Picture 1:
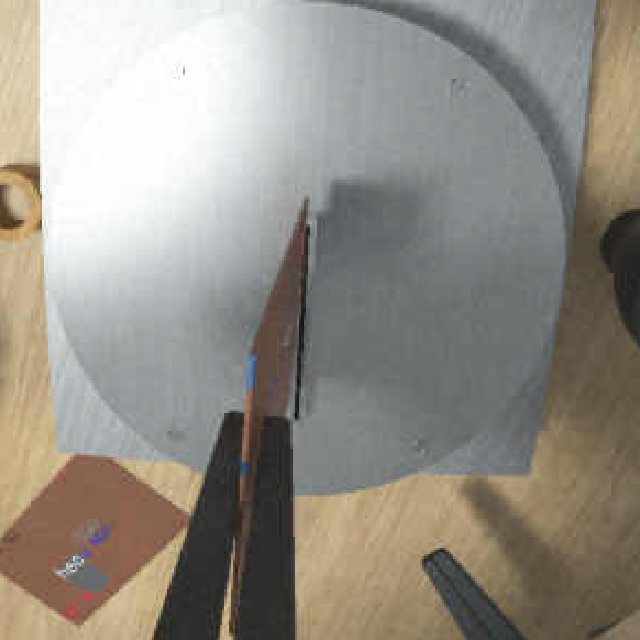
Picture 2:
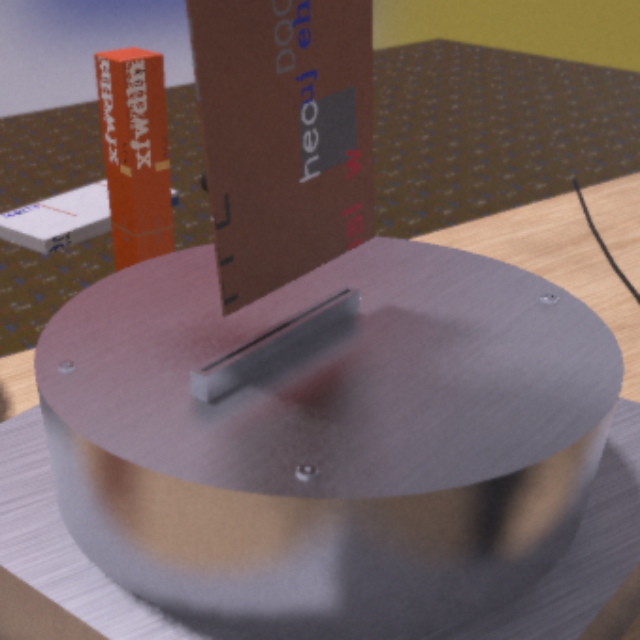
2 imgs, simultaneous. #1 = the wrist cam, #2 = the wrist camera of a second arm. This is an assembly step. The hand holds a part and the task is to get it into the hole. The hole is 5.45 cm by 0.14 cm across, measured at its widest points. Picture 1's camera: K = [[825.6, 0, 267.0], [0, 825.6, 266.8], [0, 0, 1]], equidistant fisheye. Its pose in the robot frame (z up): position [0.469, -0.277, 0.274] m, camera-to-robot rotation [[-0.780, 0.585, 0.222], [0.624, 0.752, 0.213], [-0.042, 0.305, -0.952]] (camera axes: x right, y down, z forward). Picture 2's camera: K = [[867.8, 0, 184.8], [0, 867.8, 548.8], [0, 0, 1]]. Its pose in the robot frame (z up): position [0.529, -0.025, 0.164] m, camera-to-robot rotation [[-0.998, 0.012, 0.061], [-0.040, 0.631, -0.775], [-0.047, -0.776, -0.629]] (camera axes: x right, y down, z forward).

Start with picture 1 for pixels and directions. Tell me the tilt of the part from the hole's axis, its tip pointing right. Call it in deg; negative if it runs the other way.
5
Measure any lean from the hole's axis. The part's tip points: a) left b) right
b
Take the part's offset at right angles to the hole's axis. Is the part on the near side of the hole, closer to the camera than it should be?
Yes
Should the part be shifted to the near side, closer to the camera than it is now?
No
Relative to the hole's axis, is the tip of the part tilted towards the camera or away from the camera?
towards
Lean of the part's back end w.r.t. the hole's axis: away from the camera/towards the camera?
away
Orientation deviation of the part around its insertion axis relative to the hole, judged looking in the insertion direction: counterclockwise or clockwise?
clockwise
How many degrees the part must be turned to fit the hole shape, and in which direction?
2° counterclockwise
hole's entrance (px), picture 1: x=301, y=327
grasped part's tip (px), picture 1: x=297, y=302
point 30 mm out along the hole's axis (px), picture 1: x=301, y=376
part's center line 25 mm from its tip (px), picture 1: x=285, y=345
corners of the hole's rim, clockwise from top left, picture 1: x=304, y=228, x=309, y=229, x=299, y=416, x=293, y=416
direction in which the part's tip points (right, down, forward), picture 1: [0.13, -0.33, 0.93]
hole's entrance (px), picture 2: x=281, y=327
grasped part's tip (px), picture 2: x=303, y=274
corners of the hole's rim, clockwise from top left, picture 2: x=203, y=368, x=344, y=290, x=349, y=291, x=208, y=370
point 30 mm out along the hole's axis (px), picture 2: x=284, y=194
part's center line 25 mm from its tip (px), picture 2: x=297, y=161
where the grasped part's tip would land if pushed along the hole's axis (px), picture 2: x=302, y=311
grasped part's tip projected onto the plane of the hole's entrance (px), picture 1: x=297, y=290
